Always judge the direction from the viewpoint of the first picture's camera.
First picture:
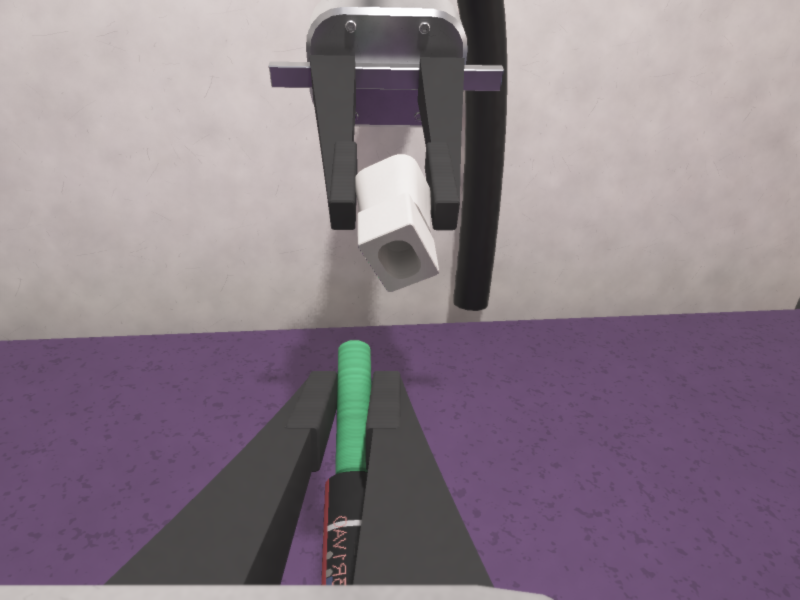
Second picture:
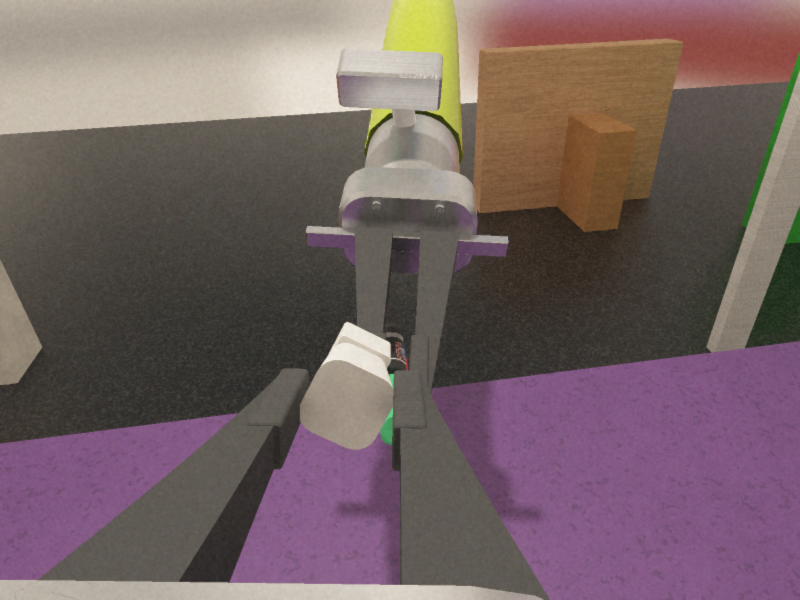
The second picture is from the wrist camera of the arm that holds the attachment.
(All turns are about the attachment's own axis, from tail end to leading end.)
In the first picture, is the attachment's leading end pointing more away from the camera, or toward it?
Toward
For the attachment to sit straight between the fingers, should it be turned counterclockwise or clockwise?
Clockwise
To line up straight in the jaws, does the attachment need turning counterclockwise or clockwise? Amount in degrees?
27° clockwise
